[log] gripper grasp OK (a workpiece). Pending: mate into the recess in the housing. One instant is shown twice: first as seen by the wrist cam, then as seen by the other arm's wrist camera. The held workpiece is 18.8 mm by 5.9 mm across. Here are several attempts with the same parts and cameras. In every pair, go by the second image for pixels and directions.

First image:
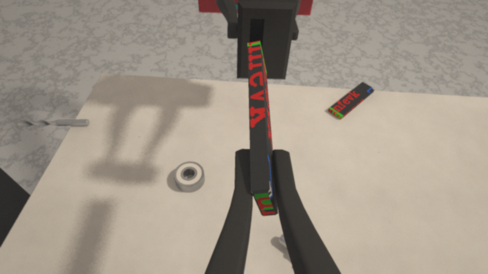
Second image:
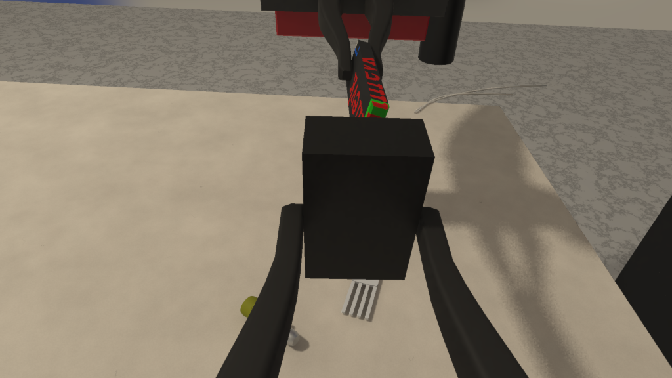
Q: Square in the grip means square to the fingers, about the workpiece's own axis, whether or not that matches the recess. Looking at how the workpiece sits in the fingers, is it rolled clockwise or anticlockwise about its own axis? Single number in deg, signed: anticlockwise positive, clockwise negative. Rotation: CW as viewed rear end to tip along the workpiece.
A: +14.5
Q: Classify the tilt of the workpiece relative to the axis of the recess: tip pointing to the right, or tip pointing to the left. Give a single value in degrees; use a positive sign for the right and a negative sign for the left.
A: +1.5
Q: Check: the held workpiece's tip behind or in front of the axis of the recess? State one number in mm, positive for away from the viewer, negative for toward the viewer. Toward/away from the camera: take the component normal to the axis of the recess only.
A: +1
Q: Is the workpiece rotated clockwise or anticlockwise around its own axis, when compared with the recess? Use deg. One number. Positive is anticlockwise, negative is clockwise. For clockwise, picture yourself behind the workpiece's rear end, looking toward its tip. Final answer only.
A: +14.5
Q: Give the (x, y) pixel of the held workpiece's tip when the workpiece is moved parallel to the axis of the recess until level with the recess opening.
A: [375, 169]
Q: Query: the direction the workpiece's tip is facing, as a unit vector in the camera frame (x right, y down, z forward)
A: [0.01, 0.56, -0.83]

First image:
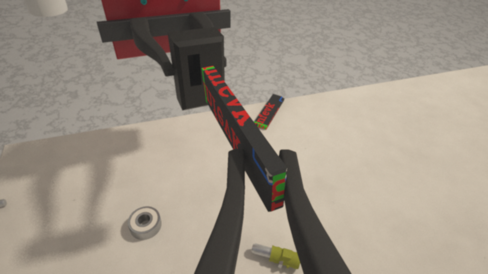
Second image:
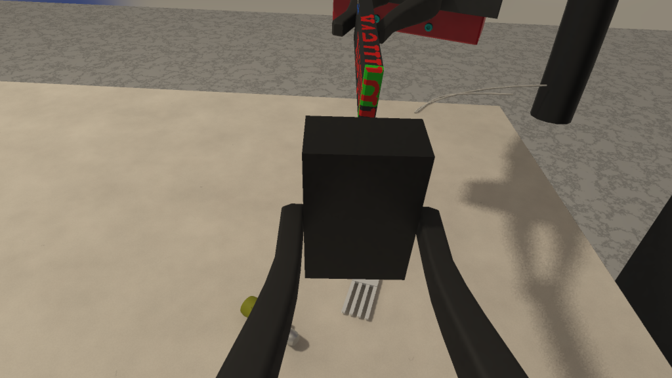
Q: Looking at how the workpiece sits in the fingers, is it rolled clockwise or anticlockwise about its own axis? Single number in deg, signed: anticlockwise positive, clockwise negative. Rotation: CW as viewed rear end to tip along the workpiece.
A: +3.8
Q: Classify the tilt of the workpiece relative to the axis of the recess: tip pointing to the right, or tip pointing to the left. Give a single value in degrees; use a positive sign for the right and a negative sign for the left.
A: -1.2
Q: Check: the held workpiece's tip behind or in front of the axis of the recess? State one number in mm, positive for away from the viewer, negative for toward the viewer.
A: -6
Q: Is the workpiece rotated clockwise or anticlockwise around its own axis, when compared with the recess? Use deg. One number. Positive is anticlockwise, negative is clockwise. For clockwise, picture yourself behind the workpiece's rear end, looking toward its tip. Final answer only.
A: +3.1
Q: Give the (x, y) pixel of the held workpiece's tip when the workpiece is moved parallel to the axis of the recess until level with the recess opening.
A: [377, 148]
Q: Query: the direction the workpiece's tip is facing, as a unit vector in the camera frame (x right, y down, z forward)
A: [-0.01, 0.67, -0.75]

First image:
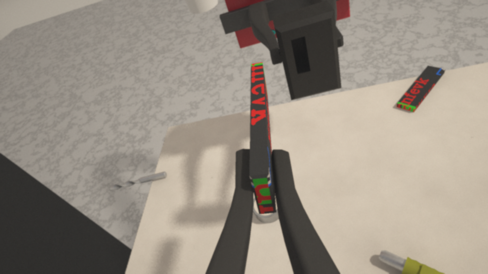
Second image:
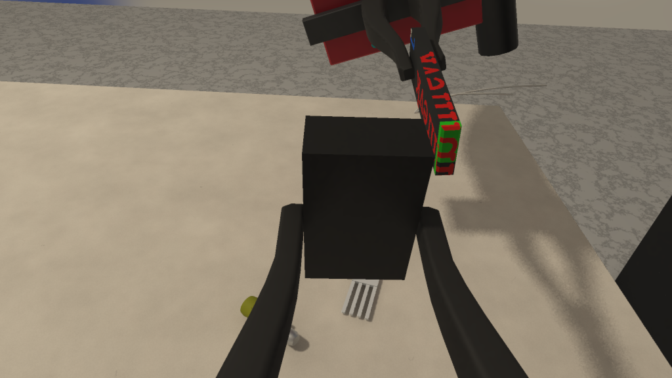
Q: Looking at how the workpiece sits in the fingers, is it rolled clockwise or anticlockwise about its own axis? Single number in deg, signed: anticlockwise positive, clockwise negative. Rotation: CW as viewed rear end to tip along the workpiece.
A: +12.3
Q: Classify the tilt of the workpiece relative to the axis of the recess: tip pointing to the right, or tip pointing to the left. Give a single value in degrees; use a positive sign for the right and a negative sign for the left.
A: -1.9
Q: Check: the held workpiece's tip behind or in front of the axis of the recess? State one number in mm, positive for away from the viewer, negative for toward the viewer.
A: +9
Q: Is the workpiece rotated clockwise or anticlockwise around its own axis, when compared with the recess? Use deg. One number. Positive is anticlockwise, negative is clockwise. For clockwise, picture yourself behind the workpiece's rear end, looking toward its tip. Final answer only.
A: -6.1
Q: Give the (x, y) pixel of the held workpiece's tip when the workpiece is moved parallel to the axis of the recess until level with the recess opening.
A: [455, 173]
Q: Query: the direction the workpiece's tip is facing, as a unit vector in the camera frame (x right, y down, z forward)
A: [-0.02, 0.68, -0.73]

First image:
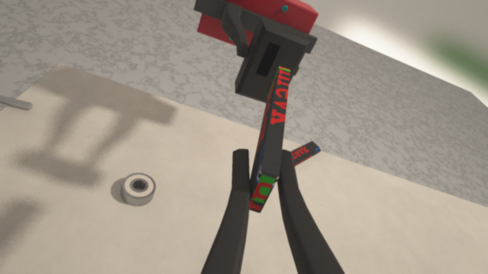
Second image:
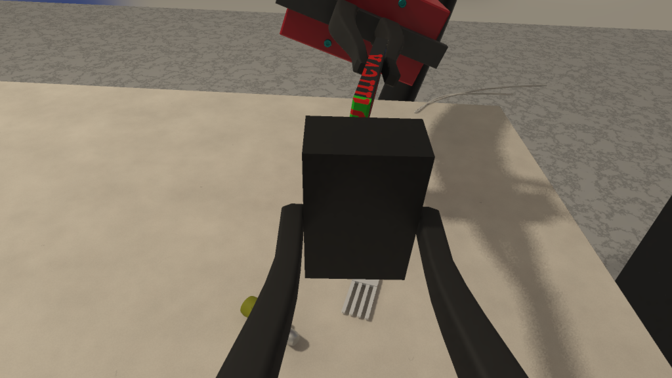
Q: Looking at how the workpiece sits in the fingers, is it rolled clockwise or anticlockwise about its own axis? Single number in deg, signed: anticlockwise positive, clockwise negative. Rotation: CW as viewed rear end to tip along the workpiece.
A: -13.6
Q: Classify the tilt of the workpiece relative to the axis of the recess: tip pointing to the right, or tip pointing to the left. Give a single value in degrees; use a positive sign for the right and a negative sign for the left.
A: -9.7
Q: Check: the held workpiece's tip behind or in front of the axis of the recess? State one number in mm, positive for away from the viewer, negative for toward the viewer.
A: +1
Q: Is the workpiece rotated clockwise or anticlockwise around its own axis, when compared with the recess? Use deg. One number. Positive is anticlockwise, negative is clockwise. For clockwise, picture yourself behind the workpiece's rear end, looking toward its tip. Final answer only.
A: +5.5
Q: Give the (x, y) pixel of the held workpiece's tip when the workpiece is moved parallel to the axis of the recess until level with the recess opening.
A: [360, 172]
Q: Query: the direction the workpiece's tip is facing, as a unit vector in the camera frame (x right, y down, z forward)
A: [-0.18, 0.57, -0.80]
